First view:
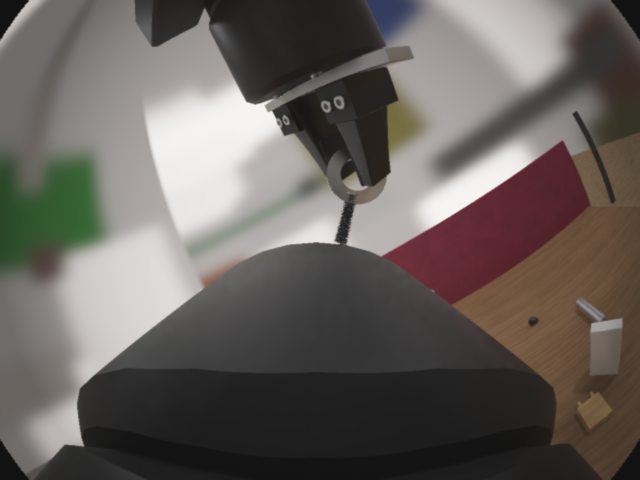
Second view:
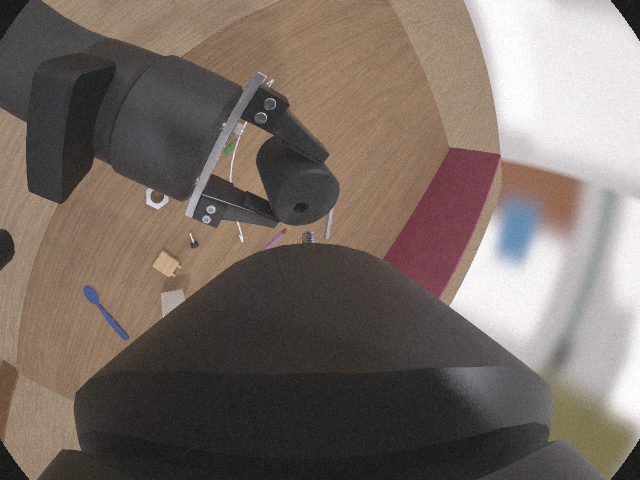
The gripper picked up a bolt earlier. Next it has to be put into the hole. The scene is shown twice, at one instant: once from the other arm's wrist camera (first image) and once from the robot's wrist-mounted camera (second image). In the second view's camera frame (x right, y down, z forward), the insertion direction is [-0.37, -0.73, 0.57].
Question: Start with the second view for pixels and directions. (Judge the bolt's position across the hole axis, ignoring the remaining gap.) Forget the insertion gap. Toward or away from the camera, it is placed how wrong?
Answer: Too far away from the camera

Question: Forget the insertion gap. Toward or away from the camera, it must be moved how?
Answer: Toward the camera

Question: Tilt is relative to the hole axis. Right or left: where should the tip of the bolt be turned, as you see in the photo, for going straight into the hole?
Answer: left

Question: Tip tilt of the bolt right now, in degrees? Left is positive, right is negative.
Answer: -20°

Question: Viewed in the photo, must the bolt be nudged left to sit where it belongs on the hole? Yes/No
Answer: No
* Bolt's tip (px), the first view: (340, 243)
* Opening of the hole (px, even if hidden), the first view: (328, 271)
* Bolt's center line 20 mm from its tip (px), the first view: (349, 207)
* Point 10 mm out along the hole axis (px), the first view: (328, 251)
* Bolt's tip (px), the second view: (308, 235)
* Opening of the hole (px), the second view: (300, 208)
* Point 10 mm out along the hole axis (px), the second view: (306, 220)
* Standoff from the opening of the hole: 15.2 mm
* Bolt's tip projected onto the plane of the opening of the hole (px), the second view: (300, 217)
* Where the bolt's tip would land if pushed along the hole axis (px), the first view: (340, 270)

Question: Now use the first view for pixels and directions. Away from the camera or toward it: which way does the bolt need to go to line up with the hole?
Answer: toward

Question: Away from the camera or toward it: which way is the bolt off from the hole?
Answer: away
